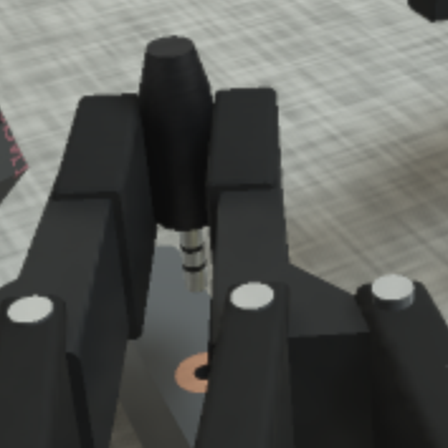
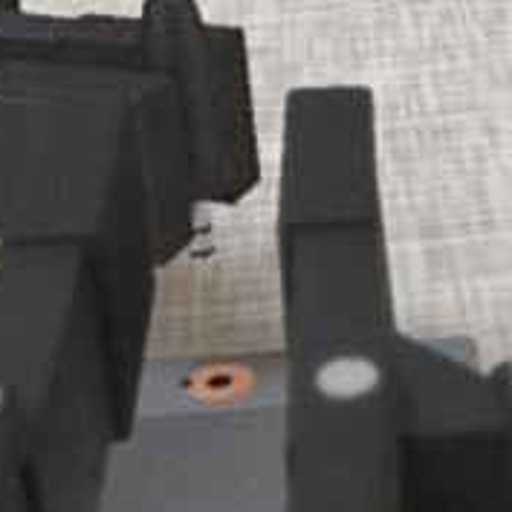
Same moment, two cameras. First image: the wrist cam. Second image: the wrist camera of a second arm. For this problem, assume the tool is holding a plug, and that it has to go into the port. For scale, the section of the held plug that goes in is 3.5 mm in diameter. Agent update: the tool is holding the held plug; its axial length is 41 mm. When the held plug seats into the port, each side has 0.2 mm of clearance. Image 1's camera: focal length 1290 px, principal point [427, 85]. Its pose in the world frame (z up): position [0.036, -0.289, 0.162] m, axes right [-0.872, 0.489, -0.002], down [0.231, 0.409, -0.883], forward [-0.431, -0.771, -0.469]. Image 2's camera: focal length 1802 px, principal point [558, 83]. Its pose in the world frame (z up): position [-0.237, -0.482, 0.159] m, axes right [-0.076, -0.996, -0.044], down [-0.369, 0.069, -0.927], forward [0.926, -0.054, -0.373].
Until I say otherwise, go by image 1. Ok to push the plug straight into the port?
Yes. It's lined up and straight, so push it straight in.
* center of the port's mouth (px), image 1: [206, 372]
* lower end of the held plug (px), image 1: [196, 287]
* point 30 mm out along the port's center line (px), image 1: [189, 215]
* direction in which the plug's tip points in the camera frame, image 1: [0.00, 0.88, 0.48]
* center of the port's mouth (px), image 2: [219, 381]
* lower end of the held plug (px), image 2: [206, 278]
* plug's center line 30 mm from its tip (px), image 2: [179, 79]
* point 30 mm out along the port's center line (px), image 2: [194, 192]
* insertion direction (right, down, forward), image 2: [0.04, 0.93, 0.37]
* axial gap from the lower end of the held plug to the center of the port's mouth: 16.6 mm
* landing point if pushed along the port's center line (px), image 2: [219, 381]
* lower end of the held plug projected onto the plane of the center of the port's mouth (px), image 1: [205, 372]
